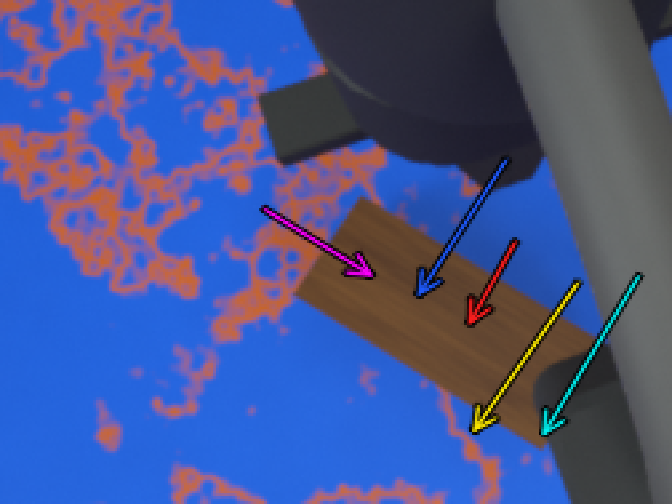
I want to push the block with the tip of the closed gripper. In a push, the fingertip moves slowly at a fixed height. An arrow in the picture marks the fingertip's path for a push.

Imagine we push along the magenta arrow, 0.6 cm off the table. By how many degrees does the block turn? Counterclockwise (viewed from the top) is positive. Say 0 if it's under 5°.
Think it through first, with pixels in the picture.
The push goes from (264, 209) to (370, 274).
In the picture, it goes mostly right.
The center of mass is at (452, 324).
The push's line passes through the center of mass.
Pushing right, through the center of mass, slides it with almost no turn.
Answer: 0
